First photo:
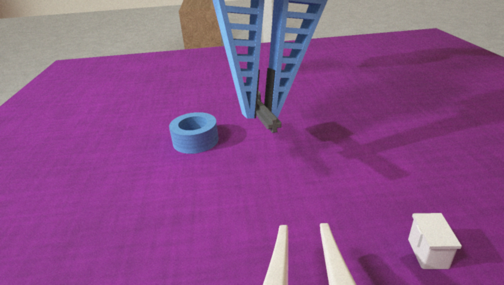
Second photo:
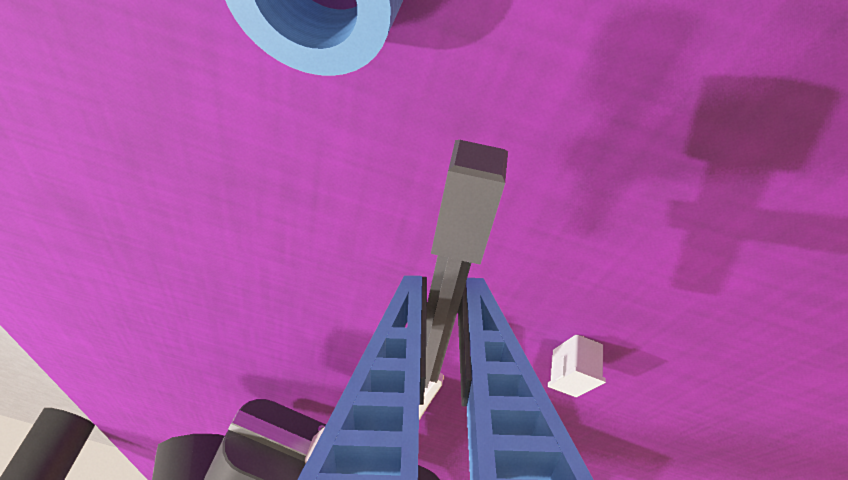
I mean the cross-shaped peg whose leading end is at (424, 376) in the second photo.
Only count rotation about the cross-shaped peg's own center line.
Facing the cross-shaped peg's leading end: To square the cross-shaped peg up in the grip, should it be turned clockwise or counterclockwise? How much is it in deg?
Clockwise, 9°

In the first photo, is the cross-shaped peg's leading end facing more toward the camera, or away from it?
Toward
